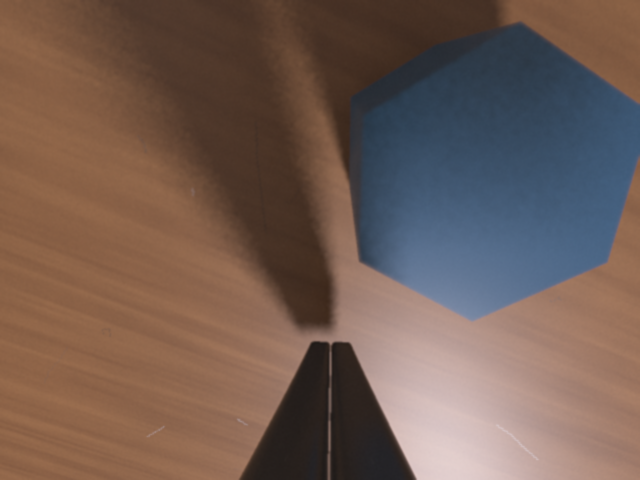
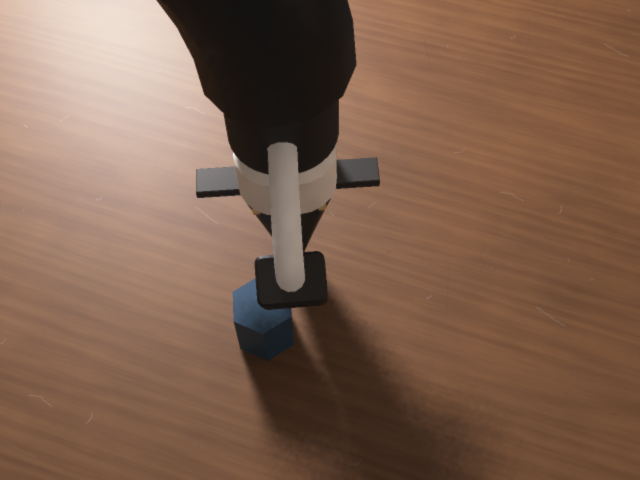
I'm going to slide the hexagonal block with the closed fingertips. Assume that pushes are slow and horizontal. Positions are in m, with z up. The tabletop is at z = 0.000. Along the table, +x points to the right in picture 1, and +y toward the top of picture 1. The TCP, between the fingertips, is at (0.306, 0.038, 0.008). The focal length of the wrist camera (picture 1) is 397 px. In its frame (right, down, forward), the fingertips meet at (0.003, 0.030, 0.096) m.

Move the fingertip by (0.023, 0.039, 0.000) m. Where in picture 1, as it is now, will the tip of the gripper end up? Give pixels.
(448, 210)

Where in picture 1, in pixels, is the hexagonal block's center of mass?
(450, 161)

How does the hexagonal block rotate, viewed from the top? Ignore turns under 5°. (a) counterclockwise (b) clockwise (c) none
a

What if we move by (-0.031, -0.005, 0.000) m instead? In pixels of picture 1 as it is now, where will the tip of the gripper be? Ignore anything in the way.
(205, 376)

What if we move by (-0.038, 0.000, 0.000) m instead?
(172, 359)
